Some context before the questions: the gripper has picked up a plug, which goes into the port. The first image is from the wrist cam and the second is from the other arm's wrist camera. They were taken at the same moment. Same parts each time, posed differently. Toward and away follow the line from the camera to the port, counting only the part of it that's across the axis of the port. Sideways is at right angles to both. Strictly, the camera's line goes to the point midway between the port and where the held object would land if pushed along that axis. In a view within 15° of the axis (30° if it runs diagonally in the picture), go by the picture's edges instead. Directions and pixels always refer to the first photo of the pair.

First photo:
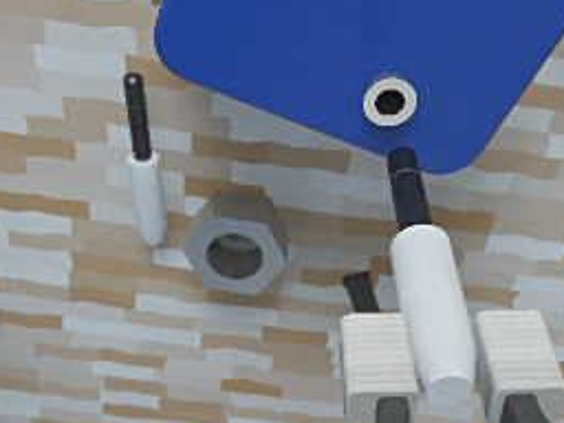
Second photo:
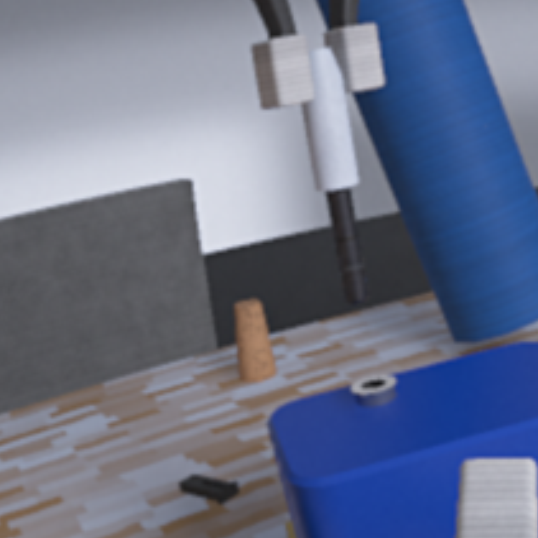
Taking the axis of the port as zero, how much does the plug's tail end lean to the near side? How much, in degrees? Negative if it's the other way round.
0
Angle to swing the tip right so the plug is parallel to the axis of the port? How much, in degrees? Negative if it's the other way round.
0
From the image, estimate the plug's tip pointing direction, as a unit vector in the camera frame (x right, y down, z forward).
[-0.01, -0.67, 0.74]

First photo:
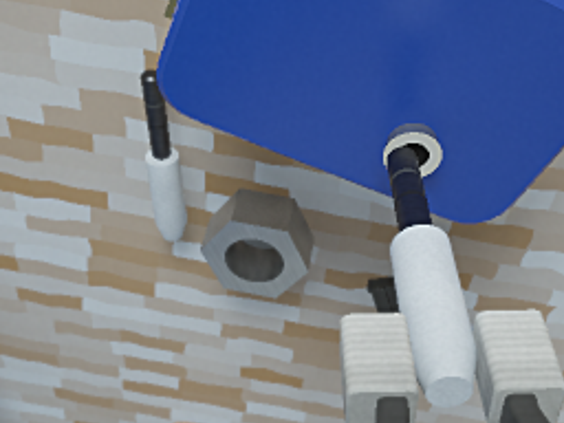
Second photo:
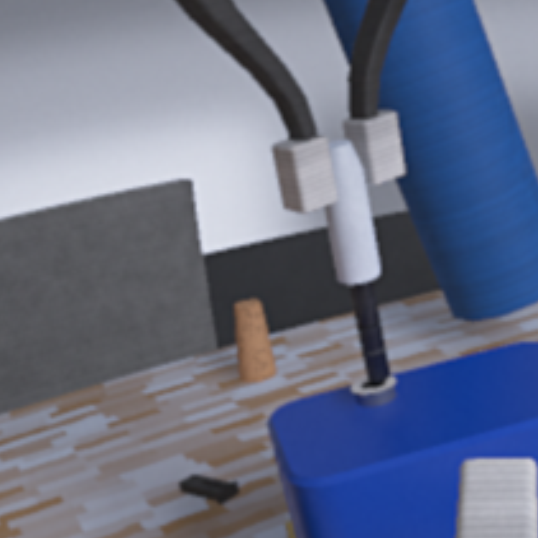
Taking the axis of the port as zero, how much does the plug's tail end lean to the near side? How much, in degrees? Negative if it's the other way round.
+5
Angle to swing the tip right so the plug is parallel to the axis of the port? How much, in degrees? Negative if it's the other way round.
+5
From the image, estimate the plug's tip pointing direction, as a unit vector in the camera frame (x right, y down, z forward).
[-0.01, -0.67, 0.74]

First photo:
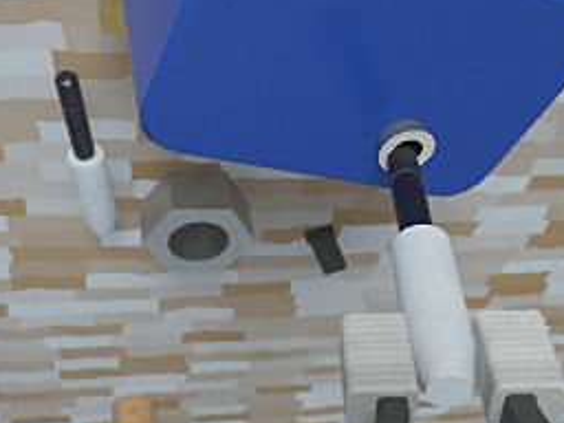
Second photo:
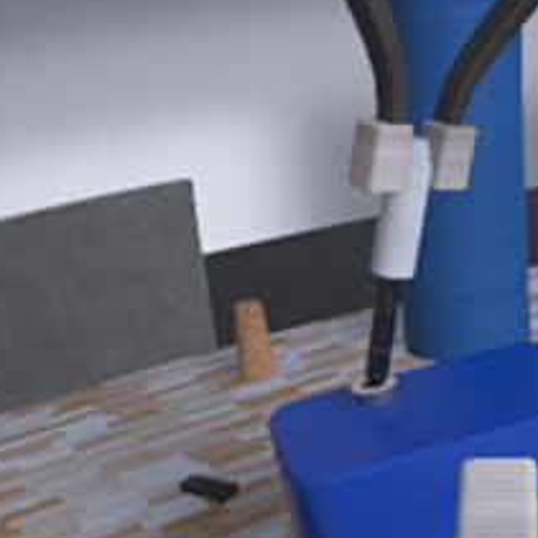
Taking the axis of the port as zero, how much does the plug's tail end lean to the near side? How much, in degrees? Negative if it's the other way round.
+18
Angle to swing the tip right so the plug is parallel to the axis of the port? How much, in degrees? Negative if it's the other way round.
-5
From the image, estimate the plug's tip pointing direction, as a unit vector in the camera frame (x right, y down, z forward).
[-0.01, -0.67, 0.74]

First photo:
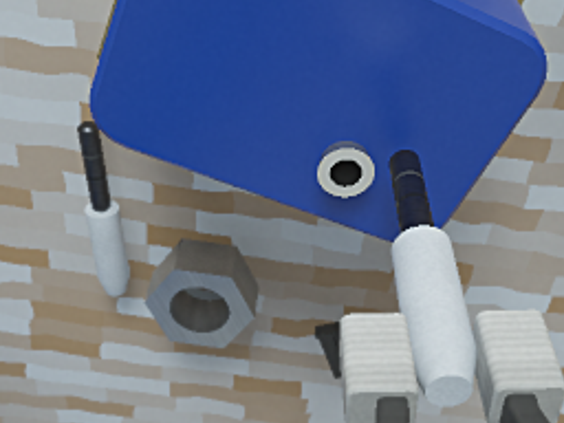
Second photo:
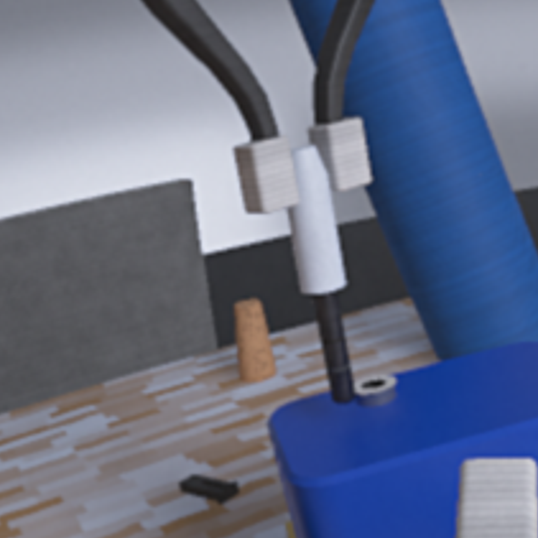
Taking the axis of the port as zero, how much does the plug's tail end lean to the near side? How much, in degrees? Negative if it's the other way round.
+1
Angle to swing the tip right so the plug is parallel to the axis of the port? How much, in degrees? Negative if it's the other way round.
0
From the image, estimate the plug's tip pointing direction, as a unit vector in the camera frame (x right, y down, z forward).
[0.01, -0.66, 0.75]

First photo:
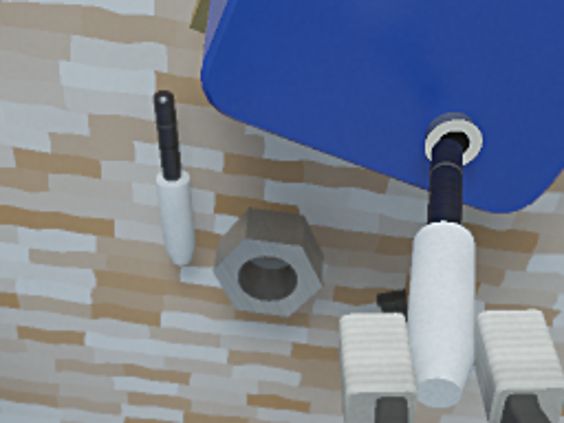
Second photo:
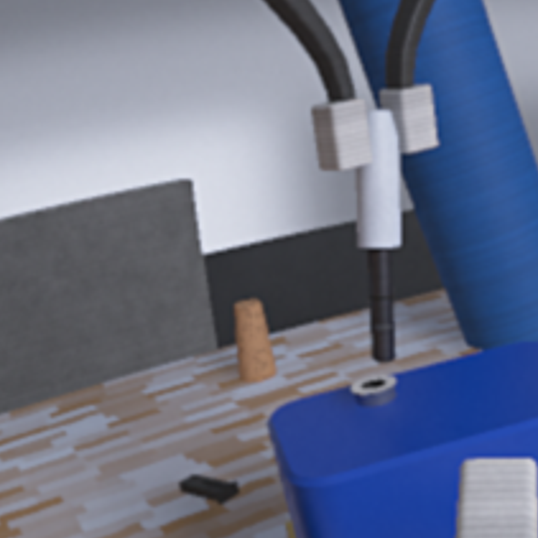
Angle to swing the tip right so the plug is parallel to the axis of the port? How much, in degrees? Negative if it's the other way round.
-9
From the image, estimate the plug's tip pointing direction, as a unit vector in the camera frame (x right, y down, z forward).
[0.16, -0.69, 0.70]

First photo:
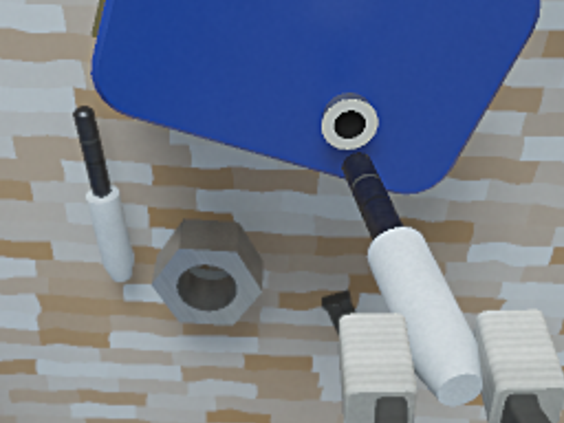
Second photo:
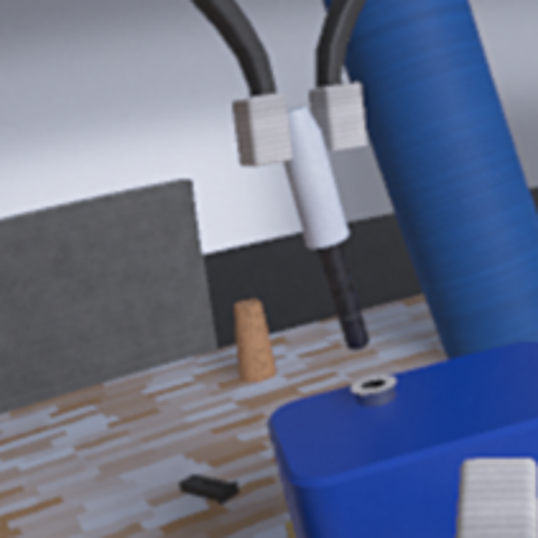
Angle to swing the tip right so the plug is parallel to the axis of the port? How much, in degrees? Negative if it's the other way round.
+6
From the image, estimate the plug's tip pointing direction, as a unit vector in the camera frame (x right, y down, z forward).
[-0.18, -0.65, 0.74]
